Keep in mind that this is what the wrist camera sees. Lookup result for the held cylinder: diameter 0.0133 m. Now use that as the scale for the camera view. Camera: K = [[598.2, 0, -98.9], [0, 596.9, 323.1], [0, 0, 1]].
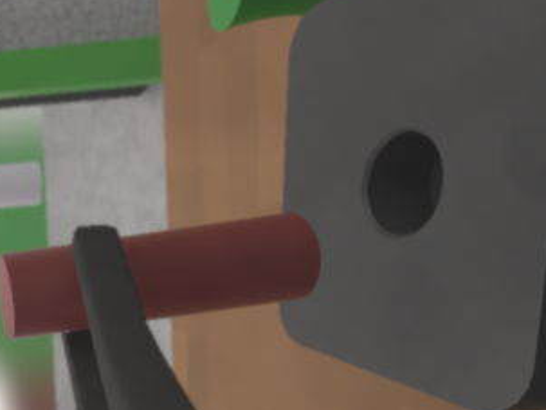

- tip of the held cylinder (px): (290, 256)
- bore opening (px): (398, 184)
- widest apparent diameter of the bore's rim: 105 px
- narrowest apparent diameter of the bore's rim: 74 px
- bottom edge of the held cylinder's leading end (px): (293, 299)
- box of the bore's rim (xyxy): [363, 131, 439, 235]
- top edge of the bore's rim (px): (400, 132)
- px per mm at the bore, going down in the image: 6.5
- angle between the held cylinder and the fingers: 84 degrees
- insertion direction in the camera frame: [0.99, -0.06, -0.08]
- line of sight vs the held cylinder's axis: 58 degrees
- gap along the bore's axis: 19 mm
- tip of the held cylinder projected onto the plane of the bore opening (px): (427, 247)
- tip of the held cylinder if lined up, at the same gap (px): (269, 194)
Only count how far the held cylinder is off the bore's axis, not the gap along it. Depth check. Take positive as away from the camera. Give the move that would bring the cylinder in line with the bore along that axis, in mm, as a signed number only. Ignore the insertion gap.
+6
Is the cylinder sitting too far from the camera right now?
No
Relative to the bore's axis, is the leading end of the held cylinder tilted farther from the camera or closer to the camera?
farther
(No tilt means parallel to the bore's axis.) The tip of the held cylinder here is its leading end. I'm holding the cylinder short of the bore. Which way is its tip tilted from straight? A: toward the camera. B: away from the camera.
B
